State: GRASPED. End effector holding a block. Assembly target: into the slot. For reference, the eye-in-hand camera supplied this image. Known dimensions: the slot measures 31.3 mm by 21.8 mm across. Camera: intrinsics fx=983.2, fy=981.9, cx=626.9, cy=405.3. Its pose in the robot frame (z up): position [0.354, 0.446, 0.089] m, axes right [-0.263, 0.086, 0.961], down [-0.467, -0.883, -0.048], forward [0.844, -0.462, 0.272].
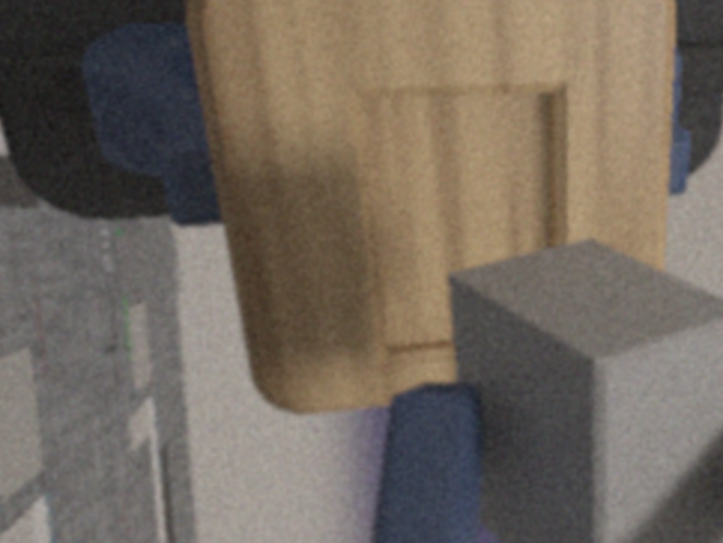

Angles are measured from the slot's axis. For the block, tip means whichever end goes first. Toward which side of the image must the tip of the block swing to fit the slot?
Right
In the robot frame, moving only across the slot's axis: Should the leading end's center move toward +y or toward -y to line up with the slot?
+y
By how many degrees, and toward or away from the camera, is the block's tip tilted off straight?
8 degrees, toward the camera.
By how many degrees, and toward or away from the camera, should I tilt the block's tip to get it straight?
8 degrees, away from the camera.
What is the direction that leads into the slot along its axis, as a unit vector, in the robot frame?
[1.00, 0.00, -0.03]
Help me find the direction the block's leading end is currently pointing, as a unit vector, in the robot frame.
[0.92, -0.02, -0.39]
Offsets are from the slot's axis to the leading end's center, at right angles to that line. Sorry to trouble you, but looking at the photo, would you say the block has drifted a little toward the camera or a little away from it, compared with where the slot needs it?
away
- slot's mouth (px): x=469, y=231
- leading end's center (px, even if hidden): x=523, y=375
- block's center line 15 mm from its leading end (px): x=621, y=440
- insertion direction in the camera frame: [-0.29, -0.47, 0.84]
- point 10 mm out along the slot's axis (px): x=483, y=259
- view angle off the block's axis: 41°
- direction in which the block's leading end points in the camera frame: [-0.62, -0.39, 0.68]
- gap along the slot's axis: 31 mm
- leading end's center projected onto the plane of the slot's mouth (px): x=472, y=262
